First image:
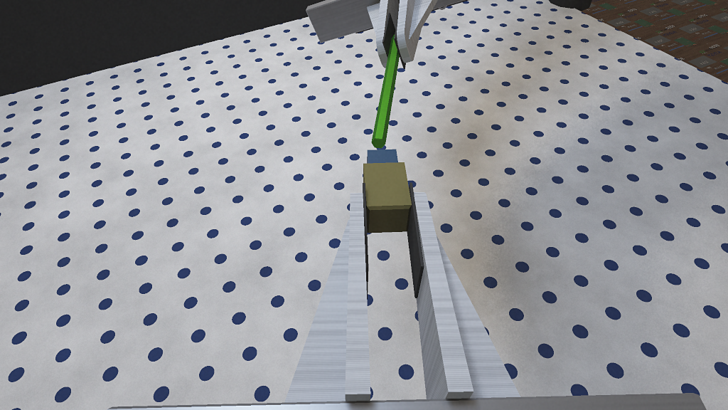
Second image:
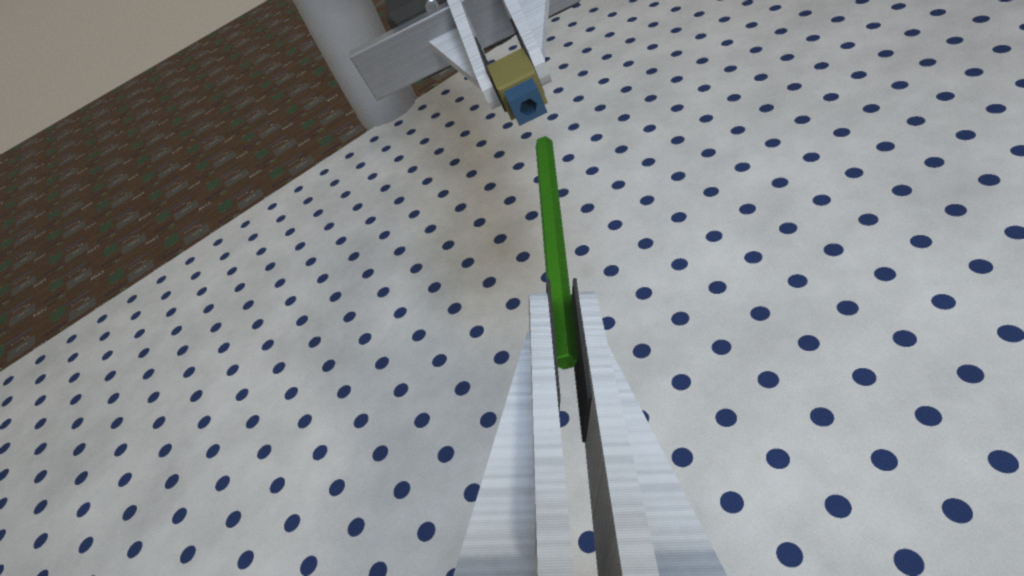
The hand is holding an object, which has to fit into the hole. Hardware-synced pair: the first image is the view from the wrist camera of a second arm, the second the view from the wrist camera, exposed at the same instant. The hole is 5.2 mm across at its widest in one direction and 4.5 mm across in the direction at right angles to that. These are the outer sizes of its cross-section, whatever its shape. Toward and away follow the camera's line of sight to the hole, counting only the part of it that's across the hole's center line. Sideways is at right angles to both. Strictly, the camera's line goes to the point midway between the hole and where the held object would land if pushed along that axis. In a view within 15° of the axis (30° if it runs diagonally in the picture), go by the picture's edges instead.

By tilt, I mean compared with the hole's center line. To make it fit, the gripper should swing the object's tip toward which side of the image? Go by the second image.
Left
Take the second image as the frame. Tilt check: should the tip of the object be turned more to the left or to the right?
left
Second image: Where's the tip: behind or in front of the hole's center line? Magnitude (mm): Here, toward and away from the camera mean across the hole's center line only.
Behind, 4.5 mm
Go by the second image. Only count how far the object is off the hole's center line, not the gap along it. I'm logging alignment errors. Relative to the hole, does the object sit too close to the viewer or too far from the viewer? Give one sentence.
It sits too far from the viewer.
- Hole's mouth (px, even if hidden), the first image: [381, 159]
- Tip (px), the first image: [378, 143]
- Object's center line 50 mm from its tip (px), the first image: [392, 64]
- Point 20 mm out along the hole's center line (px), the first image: [376, 119]
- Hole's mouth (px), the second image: [528, 107]
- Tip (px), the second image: [543, 143]
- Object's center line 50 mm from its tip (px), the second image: [557, 277]
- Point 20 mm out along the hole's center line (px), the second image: [545, 142]
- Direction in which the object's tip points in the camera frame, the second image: [-0.02, -0.72, 0.69]
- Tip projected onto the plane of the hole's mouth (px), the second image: [533, 121]
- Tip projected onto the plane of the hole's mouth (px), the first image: [381, 170]
